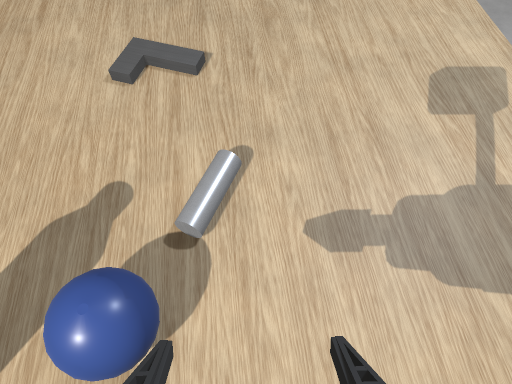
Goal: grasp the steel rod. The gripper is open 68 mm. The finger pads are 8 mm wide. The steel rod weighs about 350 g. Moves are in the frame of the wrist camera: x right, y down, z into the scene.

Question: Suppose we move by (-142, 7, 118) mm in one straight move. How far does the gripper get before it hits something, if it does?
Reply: About 85 mm

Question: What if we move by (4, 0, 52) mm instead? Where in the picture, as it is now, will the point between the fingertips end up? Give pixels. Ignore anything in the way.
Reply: (259, 306)

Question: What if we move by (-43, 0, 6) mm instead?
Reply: (157, 340)

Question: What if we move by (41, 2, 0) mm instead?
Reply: (346, 350)
